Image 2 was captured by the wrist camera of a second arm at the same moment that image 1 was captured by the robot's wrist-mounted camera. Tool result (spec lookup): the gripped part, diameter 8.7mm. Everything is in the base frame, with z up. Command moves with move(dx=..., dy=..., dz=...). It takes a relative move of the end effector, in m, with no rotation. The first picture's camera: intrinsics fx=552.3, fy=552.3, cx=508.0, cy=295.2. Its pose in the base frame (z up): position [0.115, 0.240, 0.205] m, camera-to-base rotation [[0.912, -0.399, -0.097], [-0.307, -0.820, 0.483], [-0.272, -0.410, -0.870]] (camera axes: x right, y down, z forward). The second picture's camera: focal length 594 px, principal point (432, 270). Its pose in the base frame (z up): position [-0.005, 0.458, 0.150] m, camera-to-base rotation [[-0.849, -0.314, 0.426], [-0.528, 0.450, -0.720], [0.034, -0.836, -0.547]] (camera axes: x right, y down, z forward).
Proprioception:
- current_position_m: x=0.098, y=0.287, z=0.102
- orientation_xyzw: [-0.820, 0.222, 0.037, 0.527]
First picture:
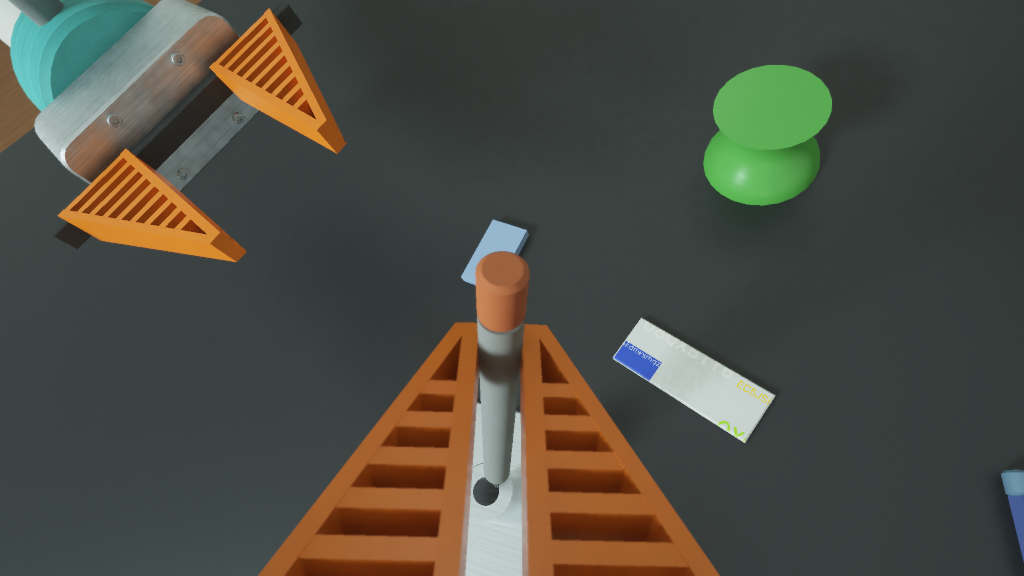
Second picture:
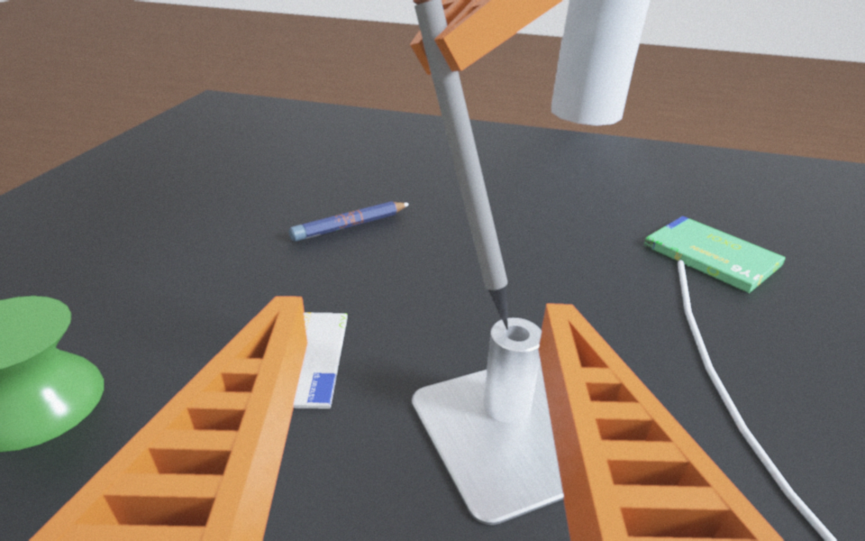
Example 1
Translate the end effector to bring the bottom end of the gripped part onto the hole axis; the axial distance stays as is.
move(dx=-0.004, dy=0.000, dz=0.000)

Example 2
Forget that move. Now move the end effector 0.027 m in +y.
move(dx=0.000, dy=0.027, dz=0.000)

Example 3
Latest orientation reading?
[-0.820, 0.222, 0.037, 0.527]
